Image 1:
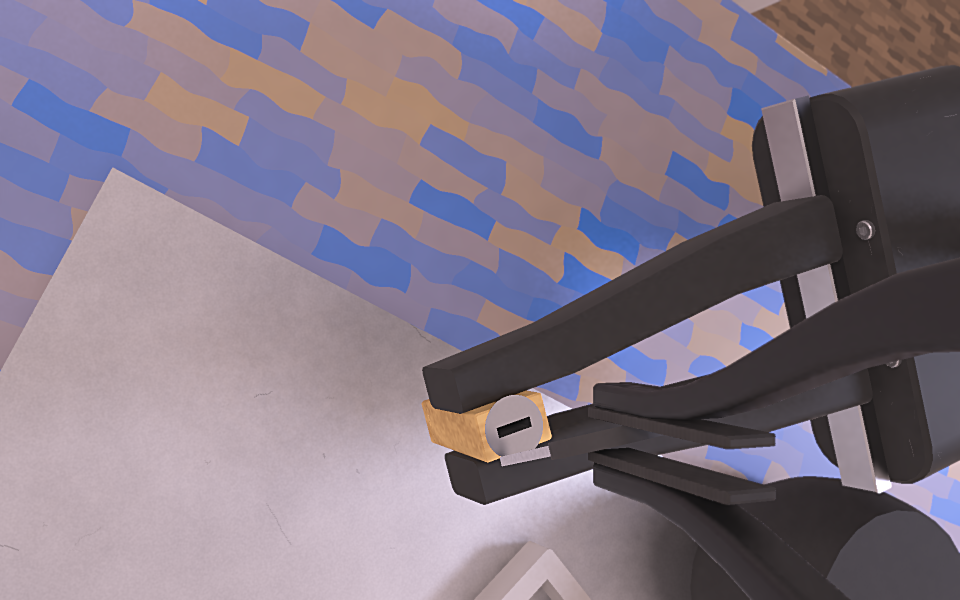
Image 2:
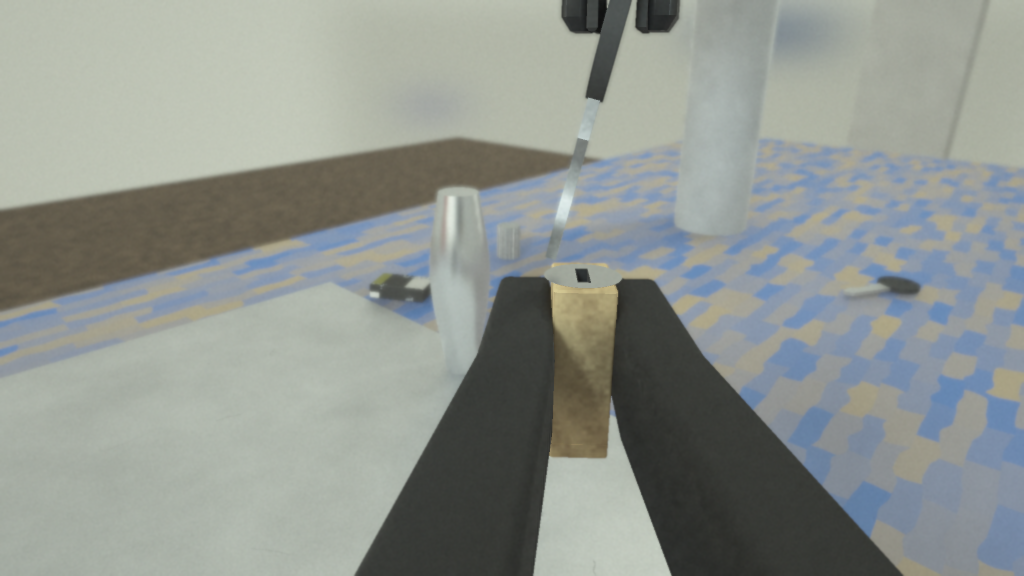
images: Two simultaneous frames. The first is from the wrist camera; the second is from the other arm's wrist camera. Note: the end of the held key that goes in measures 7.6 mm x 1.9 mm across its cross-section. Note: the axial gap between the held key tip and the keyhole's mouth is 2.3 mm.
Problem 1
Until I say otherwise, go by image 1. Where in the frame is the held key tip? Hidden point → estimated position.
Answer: (510, 459)
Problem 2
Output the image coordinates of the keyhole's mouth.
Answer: (514, 427)
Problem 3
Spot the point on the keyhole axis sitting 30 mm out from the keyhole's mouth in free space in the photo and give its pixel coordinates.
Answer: (586, 446)
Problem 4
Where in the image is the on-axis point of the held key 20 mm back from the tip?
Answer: (557, 449)
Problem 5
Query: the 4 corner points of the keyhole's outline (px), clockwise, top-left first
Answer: (496, 427), (529, 416), (531, 426), (499, 438)
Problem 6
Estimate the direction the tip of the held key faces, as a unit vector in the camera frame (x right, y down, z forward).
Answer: [-0.41, 0.24, 0.88]
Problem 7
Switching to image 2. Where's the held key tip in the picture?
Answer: (551, 256)
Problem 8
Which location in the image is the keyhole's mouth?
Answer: (582, 275)
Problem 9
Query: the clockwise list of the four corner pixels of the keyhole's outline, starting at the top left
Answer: (574, 268), (587, 268), (591, 283), (577, 282)
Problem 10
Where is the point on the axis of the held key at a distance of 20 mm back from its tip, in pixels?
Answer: (581, 148)
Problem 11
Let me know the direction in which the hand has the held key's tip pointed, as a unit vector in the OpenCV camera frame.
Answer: [-0.23, 0.88, 0.41]
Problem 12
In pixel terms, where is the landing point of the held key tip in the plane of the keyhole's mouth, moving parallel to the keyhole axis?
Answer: (550, 268)
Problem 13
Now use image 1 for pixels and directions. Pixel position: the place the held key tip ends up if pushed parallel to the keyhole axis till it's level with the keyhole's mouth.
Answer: (505, 457)
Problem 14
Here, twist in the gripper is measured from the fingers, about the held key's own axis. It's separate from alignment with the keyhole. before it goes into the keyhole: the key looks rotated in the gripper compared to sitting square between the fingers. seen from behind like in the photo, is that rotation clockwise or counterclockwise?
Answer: counterclockwise
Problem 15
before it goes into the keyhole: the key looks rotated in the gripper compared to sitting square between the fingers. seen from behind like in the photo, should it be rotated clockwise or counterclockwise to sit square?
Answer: clockwise
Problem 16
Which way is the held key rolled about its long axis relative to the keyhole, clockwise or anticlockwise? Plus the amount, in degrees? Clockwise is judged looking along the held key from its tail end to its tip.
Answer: 7 degrees clockwise
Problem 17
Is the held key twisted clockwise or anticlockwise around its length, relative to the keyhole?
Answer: clockwise
